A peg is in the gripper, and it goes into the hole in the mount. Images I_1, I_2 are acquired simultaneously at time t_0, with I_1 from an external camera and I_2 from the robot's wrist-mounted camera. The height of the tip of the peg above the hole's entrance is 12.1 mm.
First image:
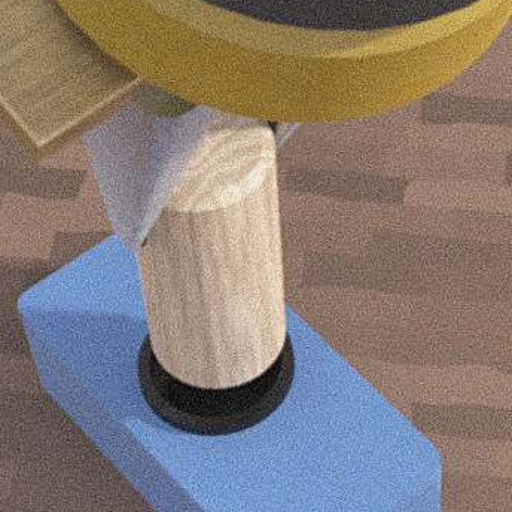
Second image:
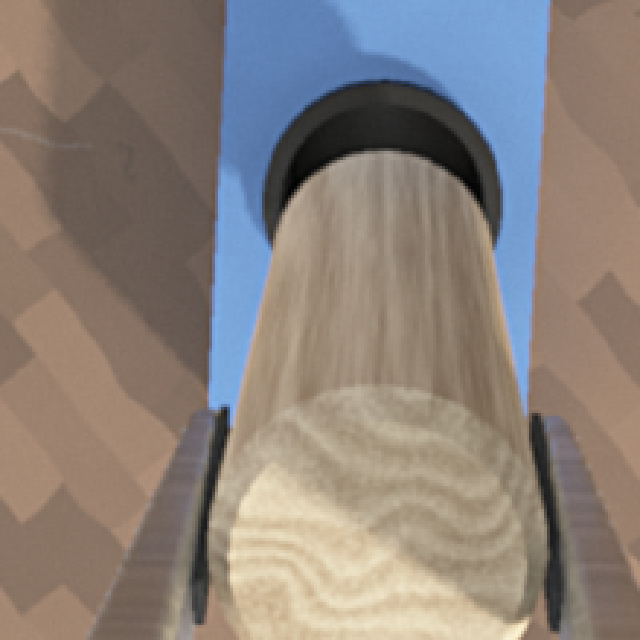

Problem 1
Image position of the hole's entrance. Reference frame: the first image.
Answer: [215, 360]

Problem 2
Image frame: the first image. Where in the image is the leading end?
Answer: [218, 335]

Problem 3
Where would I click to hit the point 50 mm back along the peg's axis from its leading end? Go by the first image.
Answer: [202, 192]

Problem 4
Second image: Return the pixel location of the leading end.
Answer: [383, 251]

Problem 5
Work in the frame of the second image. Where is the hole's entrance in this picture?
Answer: [382, 204]

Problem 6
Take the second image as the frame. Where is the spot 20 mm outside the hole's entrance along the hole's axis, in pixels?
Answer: [381, 254]

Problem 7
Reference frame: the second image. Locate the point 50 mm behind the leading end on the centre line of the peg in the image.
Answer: [379, 461]

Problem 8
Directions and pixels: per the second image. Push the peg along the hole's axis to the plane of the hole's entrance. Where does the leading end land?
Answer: [383, 221]

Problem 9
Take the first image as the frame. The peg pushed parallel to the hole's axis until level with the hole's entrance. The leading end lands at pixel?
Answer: [223, 366]

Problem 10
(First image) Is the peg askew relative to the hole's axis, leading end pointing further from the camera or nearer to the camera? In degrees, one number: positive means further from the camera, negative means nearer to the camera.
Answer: 2

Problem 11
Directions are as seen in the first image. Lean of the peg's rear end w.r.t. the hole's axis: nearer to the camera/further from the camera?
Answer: nearer

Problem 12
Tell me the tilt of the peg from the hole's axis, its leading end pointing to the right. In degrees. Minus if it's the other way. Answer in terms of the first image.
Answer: -1
